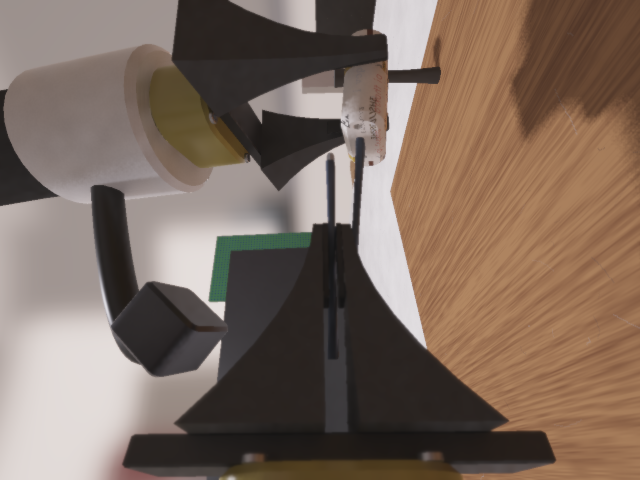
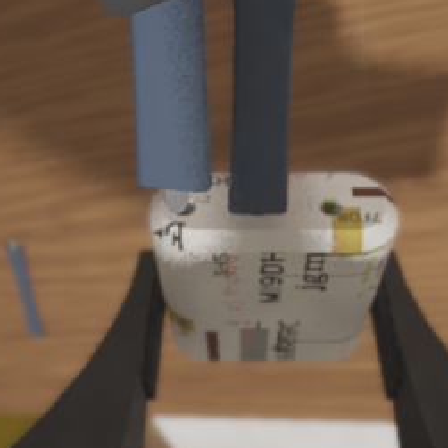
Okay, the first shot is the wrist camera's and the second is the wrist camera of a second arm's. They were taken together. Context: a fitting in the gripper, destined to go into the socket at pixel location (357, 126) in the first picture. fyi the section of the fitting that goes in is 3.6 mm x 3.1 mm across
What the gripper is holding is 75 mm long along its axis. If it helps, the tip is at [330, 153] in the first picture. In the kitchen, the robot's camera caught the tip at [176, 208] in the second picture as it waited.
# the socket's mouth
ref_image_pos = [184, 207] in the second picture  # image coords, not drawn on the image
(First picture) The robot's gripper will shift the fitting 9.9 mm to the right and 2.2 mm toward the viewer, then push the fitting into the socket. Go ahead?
Not yet. Tilt the fitting's rear end 5 degrees to the left and 2 degrees toward the viewer, pivoting on its tip. Turn it 6 degrees anticlockwise, as seen from its rear end. Then make that move, and guide it straight in.
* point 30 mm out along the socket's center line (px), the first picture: [353, 199]
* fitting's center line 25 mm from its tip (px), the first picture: [331, 215]
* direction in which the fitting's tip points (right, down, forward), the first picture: [-0.01, -0.98, 0.20]
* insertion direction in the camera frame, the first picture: [0.08, -0.97, 0.23]
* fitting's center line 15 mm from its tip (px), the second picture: [171, 111]
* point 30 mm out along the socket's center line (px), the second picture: [163, 33]
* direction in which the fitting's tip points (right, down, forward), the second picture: [-0.05, 0.63, 0.78]
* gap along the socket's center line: 11.0 mm
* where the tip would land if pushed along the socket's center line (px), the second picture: [183, 258]
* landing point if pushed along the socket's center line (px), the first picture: [332, 128]
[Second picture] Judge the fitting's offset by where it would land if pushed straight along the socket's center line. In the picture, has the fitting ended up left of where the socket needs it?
Yes
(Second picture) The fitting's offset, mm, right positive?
-1.2 mm
